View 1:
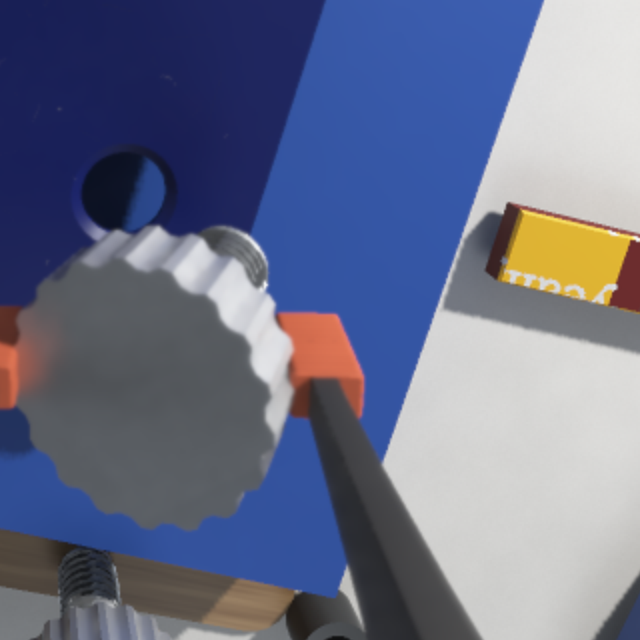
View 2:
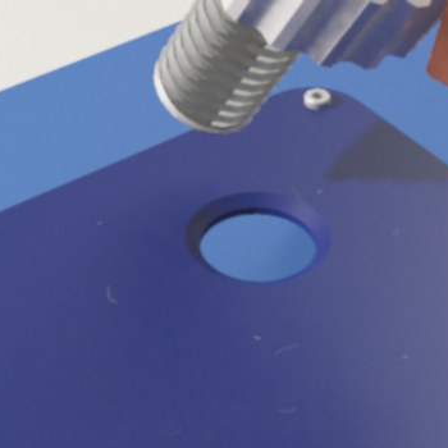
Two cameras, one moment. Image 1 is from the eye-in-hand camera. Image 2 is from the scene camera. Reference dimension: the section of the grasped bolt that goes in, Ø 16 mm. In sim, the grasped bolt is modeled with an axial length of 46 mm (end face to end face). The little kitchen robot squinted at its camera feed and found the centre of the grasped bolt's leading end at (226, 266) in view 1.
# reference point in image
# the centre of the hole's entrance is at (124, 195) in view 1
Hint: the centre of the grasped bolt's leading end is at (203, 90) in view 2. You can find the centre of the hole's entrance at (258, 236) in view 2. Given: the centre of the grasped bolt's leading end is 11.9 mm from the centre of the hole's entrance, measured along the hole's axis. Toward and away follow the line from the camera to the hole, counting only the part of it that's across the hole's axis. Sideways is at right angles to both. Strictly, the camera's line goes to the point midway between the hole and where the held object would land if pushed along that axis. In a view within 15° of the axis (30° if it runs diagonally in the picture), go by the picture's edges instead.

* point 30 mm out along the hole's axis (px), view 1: (148, 258)

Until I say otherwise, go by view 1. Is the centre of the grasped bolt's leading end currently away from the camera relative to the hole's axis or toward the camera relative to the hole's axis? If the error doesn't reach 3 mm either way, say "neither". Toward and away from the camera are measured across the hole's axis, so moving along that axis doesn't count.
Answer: away

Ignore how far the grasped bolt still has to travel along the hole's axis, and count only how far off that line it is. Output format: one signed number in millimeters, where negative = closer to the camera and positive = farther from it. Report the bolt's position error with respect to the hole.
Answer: 16.2

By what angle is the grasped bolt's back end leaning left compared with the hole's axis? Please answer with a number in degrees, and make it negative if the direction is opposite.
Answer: 27

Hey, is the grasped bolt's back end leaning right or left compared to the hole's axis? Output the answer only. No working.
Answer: left
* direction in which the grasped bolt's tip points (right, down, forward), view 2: [-0.42, 0.39, 0.82]
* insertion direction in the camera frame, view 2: [-0.02, 0.69, 0.72]

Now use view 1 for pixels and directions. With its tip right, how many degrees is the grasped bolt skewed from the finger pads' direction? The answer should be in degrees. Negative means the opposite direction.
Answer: 22
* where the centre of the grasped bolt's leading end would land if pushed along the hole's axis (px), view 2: (202, 159)
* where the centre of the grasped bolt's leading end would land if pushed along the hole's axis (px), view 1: (212, 241)
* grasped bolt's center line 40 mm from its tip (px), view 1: (148, 374)
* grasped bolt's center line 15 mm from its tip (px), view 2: (247, 27)
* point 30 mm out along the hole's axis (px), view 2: (265, 50)

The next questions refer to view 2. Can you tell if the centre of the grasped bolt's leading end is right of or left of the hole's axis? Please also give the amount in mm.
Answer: left, 8.3 mm

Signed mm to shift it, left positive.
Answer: -8.3 mm
